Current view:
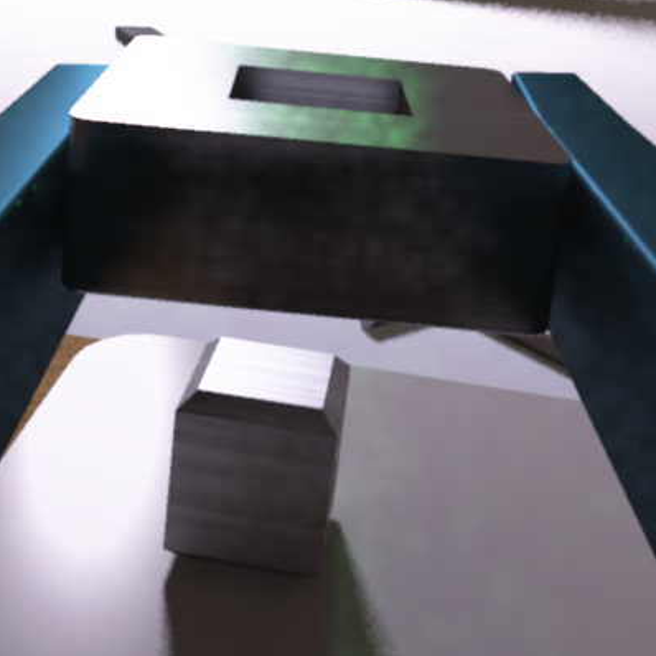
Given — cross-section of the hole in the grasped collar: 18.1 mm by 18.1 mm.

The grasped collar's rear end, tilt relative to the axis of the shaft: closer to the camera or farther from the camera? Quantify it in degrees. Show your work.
Bottom at (305, 235)
10 mm back along its center line: (314, 145)
If it were straight, that would be at (315, 146)
The difference has a component of 0.5 px farther from the camera
At about 2.55 px/mm, that's 0.5 / 2.55 = 0.2 mm
Its rear end leans asin(0.2 / 10) = 1° that way, so its bottom points closer to the camera
So: 1° farther
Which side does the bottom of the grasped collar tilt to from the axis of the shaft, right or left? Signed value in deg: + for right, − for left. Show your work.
Bottom at (305, 235)
10 mm back along its center line: (314, 145)
If it were straight, that would be at (315, 146)
The difference has a component of 0.9 px left
At about 9.5 px/mm, that's 0.9 / 9.5 = 0.1 mm
Its rear end leans asin(0.1 / 10) = 1° that way, so its bottom points right
So: +1
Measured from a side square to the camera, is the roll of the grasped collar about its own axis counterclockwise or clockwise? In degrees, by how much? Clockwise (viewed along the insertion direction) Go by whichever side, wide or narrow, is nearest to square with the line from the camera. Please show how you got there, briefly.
Across its bottom, its midline runs from (99, 215) to (511, 255)
Square to the camera, that would run from (100, 214) to (512, 257)
So it's rolled about 1° counterclockwise
So: 1° counterclockwise
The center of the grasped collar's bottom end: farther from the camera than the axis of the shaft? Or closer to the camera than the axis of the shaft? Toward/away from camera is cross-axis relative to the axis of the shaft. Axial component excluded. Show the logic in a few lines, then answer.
Bottom at (305, 235), shaft at (269, 371)
Gap along the axis ≈ 18.0 mm
Pushed straight on, it lands at (288, 388)
Its miss has a component of 15.2 px closer to the camera
Scale that way ≈ 4.1 px/mm
Offset = 15.2 / 4.1 = 3.7 mm
So: Closer
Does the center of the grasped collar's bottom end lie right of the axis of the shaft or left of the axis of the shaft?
Right
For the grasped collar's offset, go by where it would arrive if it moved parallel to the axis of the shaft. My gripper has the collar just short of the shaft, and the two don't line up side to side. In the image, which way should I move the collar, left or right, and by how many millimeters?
Left, 2.3 mm
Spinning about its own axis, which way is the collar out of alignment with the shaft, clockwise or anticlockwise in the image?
It's out anticlockwise.
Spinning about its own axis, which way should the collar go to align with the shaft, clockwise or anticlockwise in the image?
It should go clockwise.
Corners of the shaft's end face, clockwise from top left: (221, 337), (334, 354), (322, 408), (198, 388)
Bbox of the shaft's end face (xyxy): [198, 337, 334, 408]
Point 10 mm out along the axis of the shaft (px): (278, 289)
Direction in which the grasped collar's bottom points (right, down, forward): [-0.09, 0.97, 0.21]
